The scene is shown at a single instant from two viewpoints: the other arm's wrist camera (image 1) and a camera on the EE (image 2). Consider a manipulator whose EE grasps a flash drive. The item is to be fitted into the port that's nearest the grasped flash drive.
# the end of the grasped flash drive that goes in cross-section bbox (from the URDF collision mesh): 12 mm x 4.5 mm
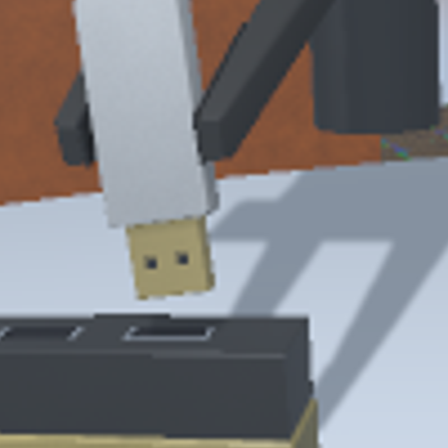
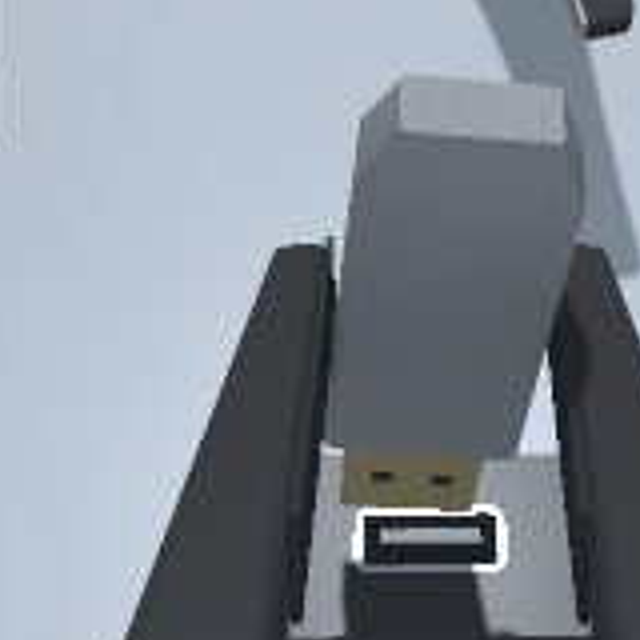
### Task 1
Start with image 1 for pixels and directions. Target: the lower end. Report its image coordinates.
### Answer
(176, 293)

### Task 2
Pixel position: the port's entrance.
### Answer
(168, 333)

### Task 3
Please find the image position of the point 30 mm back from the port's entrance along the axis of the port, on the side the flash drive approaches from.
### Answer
(152, 150)

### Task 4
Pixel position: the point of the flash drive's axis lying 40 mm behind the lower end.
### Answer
(137, 43)

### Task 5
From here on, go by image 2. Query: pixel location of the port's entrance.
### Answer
(430, 538)

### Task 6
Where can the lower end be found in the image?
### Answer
(406, 486)

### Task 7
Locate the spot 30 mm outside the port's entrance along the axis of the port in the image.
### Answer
(429, 323)

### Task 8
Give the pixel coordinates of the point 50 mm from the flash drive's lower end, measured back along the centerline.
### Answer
(476, 139)

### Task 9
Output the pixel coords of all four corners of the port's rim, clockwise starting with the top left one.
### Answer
(362, 513), (497, 513), (499, 564), (360, 565)

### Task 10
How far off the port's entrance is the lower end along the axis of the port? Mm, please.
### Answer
6.9 mm

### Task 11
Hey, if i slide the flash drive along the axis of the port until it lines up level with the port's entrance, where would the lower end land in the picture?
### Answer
(406, 531)

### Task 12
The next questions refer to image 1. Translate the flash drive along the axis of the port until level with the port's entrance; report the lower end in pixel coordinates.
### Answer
(180, 334)

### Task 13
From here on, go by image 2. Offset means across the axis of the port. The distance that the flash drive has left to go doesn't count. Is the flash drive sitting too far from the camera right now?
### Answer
Yes

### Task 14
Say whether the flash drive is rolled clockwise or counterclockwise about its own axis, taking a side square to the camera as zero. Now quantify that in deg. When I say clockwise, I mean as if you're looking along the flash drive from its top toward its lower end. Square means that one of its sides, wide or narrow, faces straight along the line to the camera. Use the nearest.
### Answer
counterclockwise, 10°

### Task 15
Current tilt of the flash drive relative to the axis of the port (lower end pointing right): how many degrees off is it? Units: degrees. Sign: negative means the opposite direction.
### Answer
-6

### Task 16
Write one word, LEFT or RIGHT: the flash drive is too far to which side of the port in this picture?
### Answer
LEFT

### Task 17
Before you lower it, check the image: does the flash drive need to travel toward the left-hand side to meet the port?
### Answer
No

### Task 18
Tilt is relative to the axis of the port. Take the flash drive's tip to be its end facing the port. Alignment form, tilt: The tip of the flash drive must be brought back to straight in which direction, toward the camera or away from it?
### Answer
The tip must be brought back 7° toward the camera.

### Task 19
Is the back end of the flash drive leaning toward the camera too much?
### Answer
Yes

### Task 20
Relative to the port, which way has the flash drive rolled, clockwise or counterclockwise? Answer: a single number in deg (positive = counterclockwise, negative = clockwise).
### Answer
0

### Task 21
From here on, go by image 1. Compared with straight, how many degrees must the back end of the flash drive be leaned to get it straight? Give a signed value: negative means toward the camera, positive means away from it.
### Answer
-9°

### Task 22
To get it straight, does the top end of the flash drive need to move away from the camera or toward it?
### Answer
Toward
